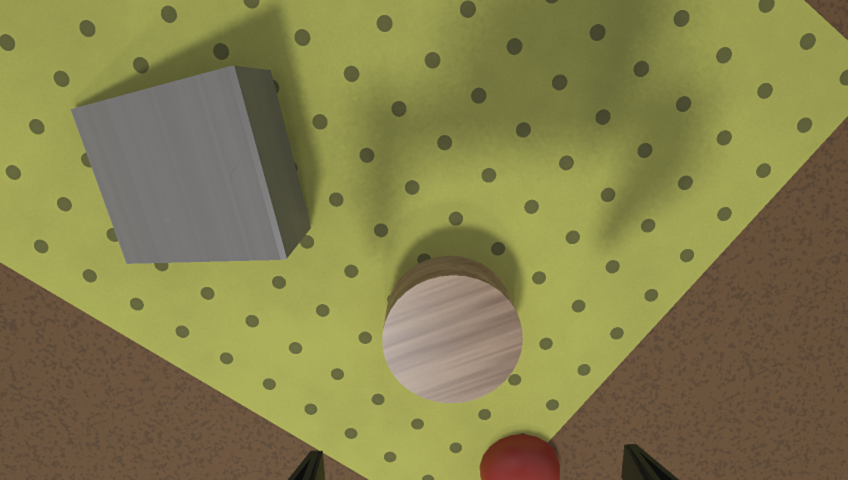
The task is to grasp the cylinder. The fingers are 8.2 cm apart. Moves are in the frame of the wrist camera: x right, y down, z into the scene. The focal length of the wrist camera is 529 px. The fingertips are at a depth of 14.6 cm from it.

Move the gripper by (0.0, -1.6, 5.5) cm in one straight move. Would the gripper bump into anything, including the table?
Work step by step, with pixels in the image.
Path of the gripper's tip: (473, 463) to (458, 360)
Height above the table: 7.7 cm to 2.0 cm
Nothing is in the way.
Answer: No.

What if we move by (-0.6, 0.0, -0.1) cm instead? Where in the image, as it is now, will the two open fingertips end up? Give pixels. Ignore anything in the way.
(302, 468) and (602, 462)

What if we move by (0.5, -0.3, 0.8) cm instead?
(346, 444) and (628, 438)

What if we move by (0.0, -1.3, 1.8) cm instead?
(335, 398) and (600, 393)
